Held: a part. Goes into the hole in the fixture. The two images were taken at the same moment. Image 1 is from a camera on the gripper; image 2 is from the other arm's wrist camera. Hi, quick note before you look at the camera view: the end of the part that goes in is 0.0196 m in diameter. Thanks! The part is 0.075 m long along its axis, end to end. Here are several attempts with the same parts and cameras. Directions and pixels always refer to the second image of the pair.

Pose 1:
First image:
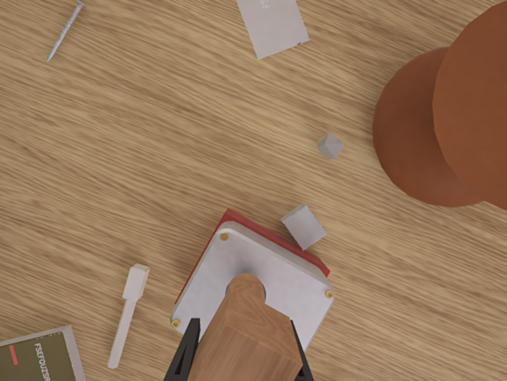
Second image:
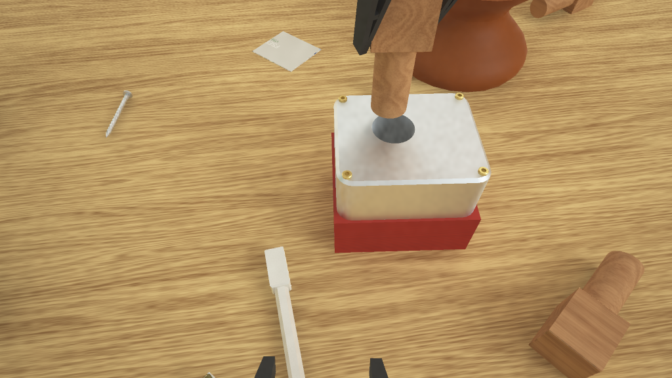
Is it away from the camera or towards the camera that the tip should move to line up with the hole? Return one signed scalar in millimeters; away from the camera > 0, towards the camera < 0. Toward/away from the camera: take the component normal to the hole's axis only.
-5.2

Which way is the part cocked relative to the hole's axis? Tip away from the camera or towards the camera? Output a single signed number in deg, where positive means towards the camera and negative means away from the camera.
0
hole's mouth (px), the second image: [393, 127]

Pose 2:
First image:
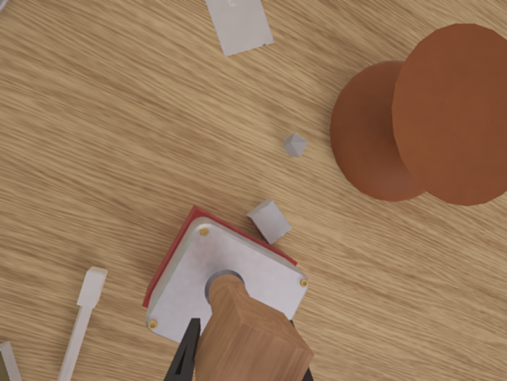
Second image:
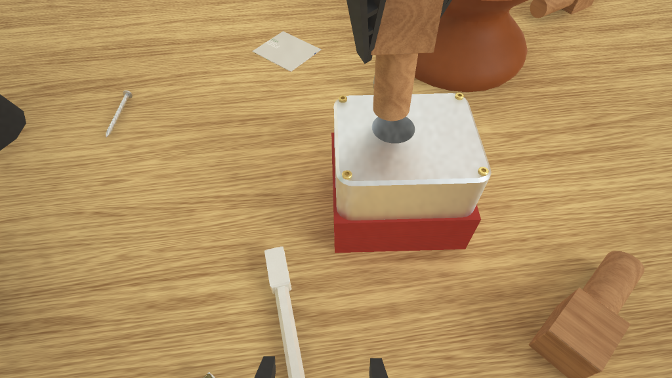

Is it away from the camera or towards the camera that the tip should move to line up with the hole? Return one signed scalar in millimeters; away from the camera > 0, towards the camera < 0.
-1.8
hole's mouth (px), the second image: [393, 127]
